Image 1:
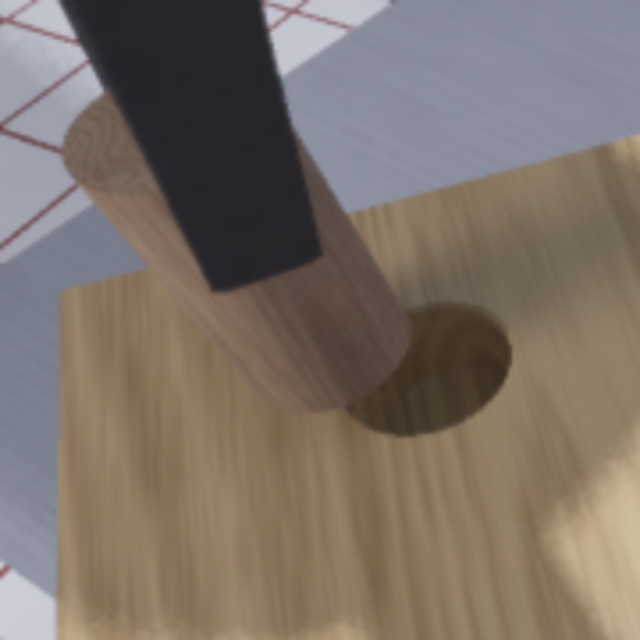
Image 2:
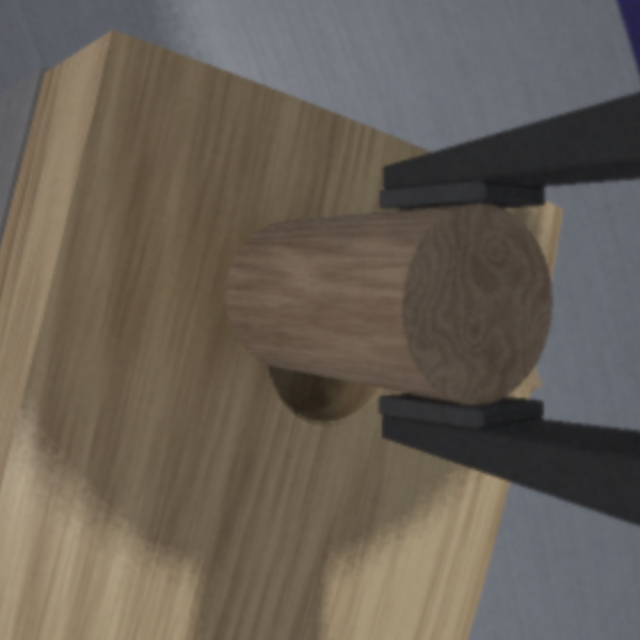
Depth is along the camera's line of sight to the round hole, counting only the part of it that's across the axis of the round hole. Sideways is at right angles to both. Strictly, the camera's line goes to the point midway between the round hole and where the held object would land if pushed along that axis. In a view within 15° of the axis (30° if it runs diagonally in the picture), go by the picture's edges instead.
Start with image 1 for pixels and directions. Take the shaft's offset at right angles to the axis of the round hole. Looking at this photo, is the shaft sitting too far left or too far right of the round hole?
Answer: It's sitting too far left.
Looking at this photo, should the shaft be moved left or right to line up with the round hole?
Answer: It should be moved right.
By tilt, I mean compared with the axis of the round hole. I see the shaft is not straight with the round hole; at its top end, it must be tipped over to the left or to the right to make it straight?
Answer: It must be tipped to the right.
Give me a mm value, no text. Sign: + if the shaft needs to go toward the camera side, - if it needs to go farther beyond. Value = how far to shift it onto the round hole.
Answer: 9.1
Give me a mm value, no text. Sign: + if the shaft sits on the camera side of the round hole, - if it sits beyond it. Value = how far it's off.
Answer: -9.1
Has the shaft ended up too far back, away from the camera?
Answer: Yes
